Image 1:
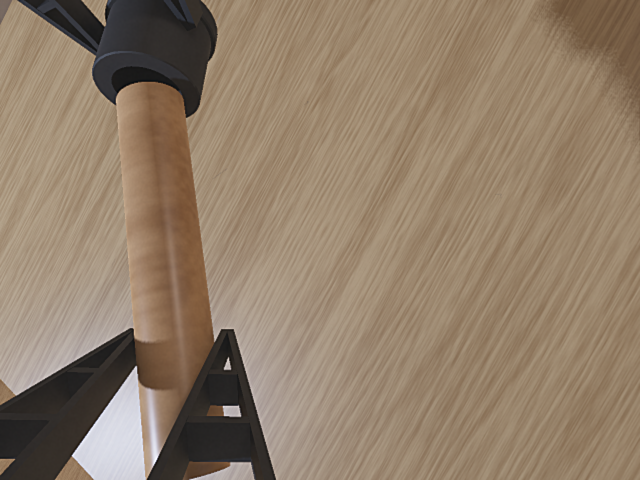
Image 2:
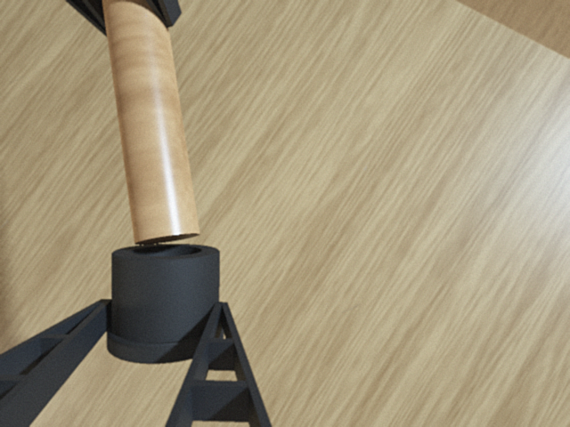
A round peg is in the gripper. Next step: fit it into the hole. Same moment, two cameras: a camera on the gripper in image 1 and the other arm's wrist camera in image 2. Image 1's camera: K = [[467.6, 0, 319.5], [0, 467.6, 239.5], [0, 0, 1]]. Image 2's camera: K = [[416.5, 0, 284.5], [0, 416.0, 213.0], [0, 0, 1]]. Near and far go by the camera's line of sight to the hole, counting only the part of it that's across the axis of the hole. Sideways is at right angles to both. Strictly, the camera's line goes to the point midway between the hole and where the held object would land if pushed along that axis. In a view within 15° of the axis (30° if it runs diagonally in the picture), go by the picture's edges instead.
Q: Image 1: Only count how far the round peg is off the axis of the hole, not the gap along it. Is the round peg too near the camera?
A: No
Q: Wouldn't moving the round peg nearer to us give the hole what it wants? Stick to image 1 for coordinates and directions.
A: Yes
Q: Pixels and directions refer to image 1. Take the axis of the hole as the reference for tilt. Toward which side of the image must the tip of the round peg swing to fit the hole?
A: Right
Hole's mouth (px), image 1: [147, 90]
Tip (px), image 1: [150, 102]
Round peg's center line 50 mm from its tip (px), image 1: [166, 250]
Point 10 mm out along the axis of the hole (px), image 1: [141, 116]
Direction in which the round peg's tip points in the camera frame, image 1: [-0.20, -0.93, 0.30]
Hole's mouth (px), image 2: [167, 250]
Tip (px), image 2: [167, 239]
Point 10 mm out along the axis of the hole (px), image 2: [167, 218]
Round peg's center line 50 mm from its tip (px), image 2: [146, 91]
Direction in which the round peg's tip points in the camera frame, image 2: [0.17, 0.98, -0.12]
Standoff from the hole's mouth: 3.4 mm
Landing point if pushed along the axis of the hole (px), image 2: [167, 249]
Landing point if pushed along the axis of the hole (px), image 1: [152, 94]
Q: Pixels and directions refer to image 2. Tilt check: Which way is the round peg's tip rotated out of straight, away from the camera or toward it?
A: The tip is rotated 13° toward the camera.
